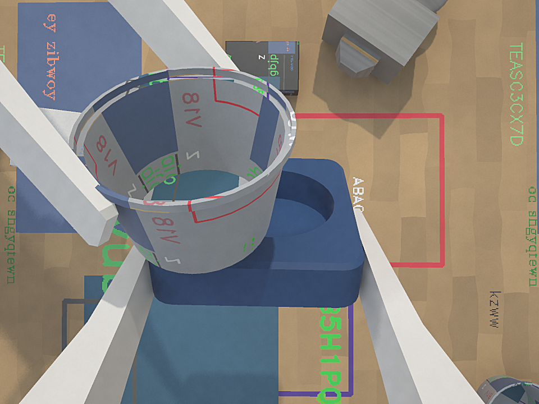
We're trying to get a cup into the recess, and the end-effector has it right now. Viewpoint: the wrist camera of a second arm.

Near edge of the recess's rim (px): (277, 237)
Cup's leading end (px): (201, 216)
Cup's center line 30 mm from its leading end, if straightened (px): (193, 112)
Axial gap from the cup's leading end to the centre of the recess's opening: 12.2 mm
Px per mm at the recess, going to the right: 3.0
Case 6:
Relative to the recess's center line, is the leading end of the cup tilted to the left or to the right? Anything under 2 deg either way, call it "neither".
Right
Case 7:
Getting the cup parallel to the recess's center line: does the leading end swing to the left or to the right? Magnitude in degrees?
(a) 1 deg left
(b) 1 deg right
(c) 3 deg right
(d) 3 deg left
d
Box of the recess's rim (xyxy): [212, 170, 334, 237]
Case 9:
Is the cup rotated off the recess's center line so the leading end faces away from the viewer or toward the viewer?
Away
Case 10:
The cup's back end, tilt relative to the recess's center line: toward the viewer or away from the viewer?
Toward
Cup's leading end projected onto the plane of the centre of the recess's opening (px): (203, 251)
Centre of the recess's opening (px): (273, 200)
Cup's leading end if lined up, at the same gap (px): (274, 168)
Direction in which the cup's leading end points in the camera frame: [0.02, 0.70, 0.72]
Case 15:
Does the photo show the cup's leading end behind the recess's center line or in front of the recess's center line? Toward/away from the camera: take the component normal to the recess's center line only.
In front
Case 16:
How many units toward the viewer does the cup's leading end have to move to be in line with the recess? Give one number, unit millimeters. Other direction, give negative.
-26.1
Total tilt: 13 deg
